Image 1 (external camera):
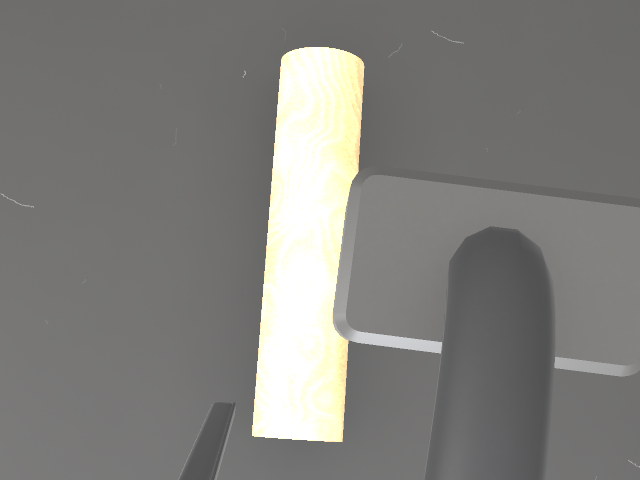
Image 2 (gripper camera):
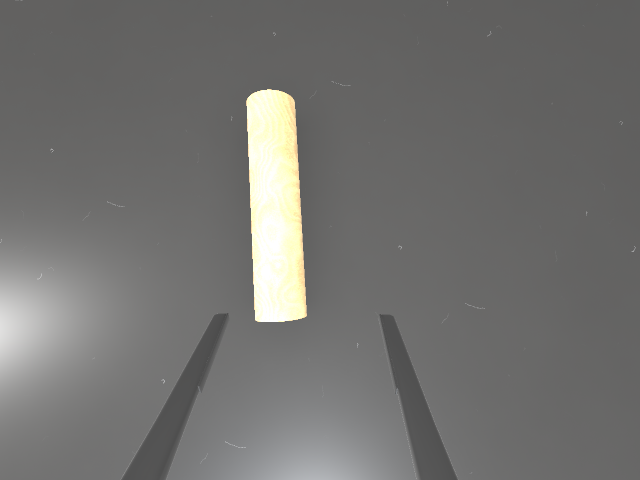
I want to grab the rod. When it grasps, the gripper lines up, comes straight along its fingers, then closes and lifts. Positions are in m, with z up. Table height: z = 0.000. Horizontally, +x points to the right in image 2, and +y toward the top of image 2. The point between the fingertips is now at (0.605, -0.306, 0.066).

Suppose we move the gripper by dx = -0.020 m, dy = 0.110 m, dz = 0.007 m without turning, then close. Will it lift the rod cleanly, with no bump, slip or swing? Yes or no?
No

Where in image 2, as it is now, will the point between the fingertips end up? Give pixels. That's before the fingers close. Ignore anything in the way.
(267, 108)

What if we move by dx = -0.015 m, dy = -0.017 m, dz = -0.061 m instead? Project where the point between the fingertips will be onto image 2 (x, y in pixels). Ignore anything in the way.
(287, 327)

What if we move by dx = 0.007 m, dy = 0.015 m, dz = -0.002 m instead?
(317, 287)

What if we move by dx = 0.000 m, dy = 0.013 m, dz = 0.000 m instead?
(303, 290)

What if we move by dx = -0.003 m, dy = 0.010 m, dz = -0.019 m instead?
(301, 294)
